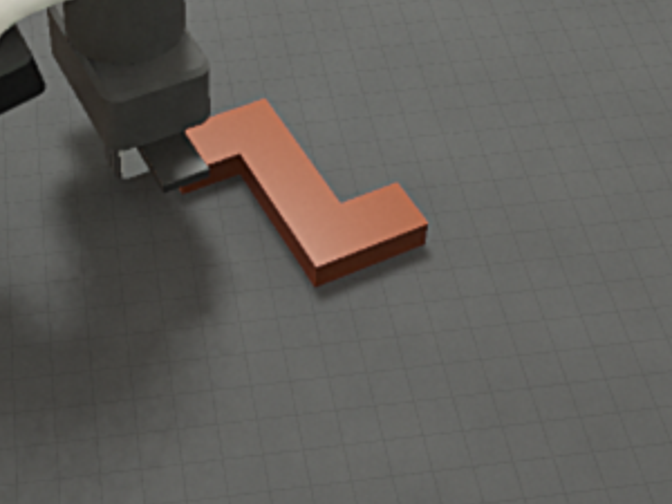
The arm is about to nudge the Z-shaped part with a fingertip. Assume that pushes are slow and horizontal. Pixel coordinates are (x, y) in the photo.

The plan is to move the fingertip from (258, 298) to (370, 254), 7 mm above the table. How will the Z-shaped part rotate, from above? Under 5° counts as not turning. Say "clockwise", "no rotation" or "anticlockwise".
anticlockwise
